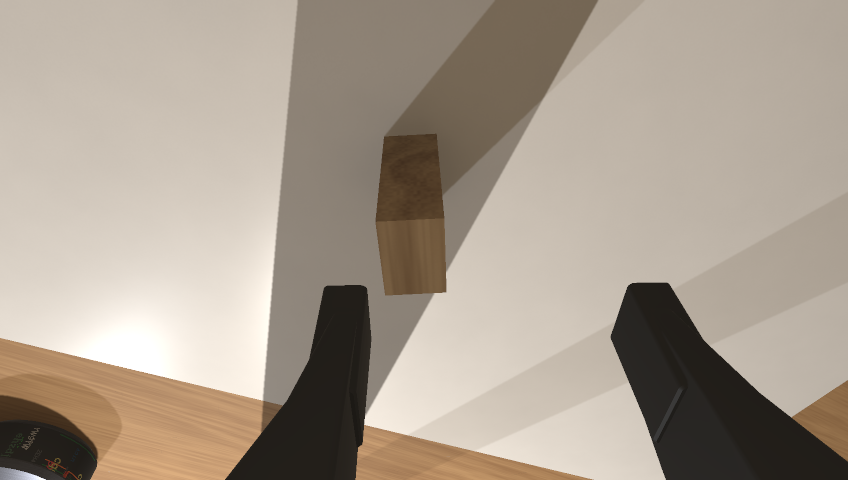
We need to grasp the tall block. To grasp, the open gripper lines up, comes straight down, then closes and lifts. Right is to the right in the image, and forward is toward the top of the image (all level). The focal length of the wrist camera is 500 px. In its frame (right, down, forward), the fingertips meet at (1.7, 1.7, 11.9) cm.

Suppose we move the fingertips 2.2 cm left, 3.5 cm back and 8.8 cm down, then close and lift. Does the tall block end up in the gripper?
Yes

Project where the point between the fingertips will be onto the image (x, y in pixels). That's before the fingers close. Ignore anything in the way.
(406, 221)

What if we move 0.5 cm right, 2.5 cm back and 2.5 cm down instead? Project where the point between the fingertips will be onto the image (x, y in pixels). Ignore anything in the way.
(494, 311)

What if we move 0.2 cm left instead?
(486, 312)
